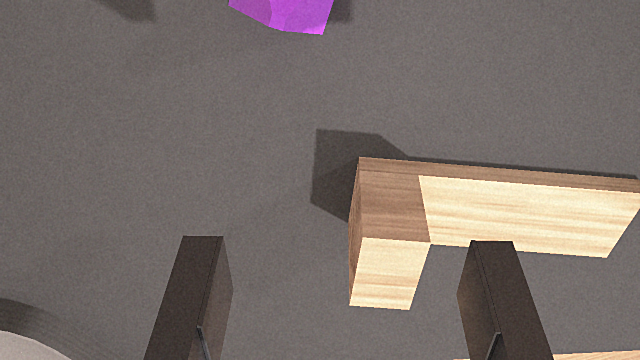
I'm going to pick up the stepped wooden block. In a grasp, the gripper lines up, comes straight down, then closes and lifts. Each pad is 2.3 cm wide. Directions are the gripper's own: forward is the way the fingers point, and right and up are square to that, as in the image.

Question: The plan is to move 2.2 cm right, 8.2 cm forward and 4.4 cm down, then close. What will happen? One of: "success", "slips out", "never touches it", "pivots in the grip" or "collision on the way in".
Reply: success

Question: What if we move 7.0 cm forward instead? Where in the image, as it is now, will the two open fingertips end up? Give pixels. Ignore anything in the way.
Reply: (259, 120) and (428, 122)

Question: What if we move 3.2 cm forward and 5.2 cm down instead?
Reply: (259, 288) and (423, 291)

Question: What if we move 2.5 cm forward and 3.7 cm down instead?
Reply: (253, 278) and (431, 281)

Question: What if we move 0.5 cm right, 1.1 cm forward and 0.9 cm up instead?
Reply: (248, 214) and (478, 217)

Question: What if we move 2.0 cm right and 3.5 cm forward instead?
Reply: (307, 181) and (504, 184)

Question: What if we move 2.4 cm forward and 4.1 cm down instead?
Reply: (252, 287) and (428, 290)

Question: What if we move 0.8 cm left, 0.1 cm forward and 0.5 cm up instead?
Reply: (198, 248) and (435, 252)
